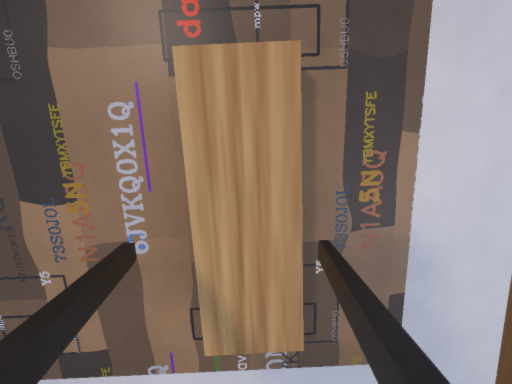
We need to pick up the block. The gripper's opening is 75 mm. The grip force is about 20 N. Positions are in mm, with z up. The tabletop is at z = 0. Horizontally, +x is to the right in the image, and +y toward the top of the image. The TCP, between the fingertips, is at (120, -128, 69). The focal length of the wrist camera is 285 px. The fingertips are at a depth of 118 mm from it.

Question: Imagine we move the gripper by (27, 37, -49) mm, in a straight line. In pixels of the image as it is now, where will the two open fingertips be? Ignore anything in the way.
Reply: (214, 148) and (350, 147)

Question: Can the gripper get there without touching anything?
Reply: No.

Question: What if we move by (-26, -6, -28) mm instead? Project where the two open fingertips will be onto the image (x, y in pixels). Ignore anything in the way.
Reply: (106, 237) and (254, 236)

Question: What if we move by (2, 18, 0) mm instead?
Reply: (135, 207) and (324, 206)

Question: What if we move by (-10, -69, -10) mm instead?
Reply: (136, 369) and (286, 366)
